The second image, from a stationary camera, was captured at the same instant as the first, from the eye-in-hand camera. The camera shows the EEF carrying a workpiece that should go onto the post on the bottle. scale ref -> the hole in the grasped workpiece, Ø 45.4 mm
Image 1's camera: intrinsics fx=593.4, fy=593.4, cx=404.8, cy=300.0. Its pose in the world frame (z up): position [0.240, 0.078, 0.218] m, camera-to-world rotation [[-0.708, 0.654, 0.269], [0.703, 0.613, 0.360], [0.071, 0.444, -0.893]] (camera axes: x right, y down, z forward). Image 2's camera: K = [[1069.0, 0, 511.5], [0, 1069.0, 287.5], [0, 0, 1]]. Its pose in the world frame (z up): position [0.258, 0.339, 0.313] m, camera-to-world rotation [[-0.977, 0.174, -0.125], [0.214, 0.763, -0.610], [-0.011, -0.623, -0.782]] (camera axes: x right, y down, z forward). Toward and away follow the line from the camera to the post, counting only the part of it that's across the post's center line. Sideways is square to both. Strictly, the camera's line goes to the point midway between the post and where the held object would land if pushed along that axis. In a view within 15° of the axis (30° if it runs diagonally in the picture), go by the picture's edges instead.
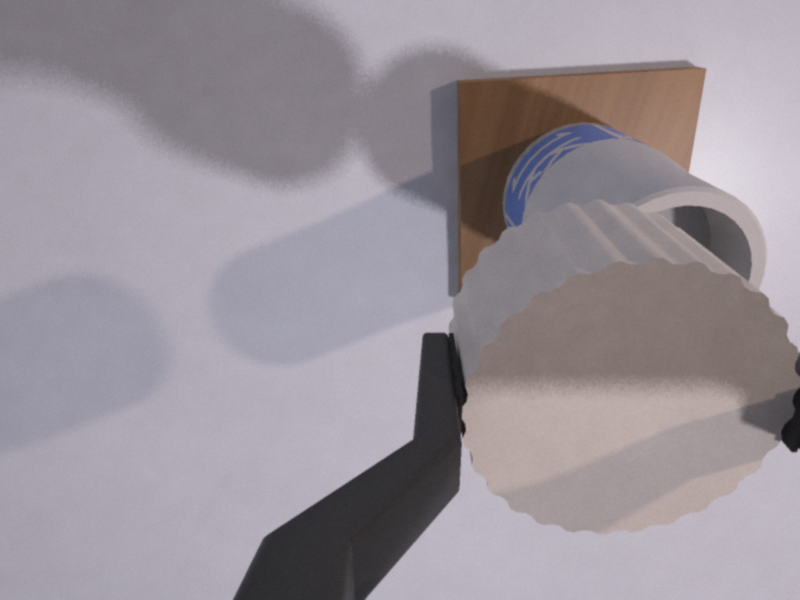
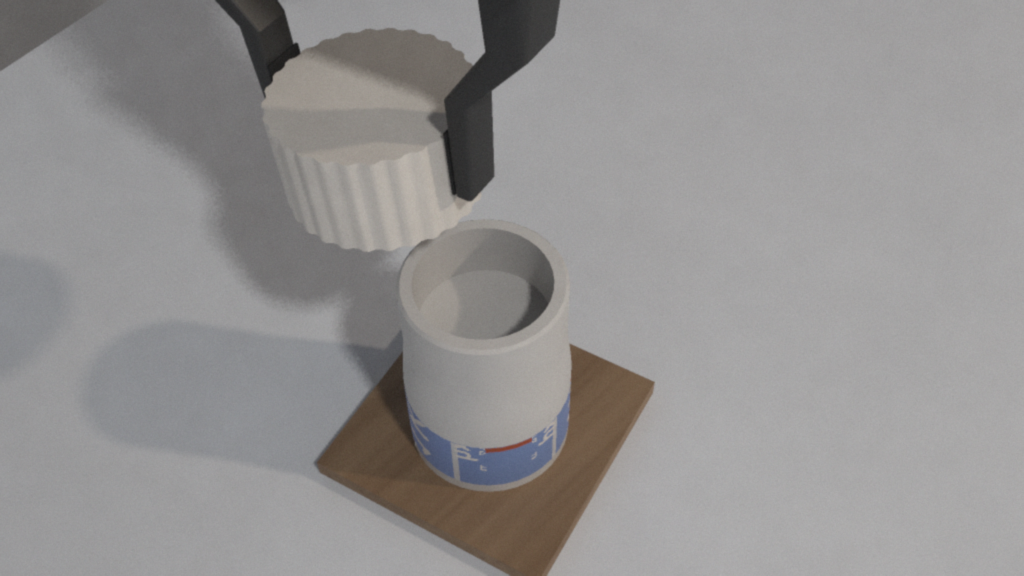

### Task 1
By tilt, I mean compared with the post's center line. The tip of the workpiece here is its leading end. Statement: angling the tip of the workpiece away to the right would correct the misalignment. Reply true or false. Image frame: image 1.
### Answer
false

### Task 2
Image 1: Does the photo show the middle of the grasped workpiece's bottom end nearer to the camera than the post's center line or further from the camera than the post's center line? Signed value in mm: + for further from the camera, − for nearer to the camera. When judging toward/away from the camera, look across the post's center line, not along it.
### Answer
-21.2

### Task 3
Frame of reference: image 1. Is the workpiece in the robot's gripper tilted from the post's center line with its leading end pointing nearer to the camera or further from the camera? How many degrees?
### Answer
further, 3°
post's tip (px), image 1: [671, 283]
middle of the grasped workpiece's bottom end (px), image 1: [579, 327]
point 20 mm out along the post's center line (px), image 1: [719, 325]
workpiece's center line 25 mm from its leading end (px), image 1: [621, 403]
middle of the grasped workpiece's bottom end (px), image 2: [387, 178]
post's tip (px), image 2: [482, 281]
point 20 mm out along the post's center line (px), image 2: [480, 230]
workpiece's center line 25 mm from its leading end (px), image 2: [371, 100]
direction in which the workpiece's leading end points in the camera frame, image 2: [0.06, 0.66, 0.75]
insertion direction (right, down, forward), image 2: [0.01, 0.62, 0.78]
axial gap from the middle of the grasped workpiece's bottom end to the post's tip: 21.0 mm
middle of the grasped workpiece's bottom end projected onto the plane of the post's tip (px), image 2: [395, 233]
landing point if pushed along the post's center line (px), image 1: [548, 281]

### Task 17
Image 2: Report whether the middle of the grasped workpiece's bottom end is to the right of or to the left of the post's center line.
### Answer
left

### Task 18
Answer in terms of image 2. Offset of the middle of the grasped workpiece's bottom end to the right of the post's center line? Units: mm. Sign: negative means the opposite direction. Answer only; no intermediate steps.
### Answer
-21.6

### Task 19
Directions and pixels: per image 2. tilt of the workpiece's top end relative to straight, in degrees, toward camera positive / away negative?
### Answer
-3°
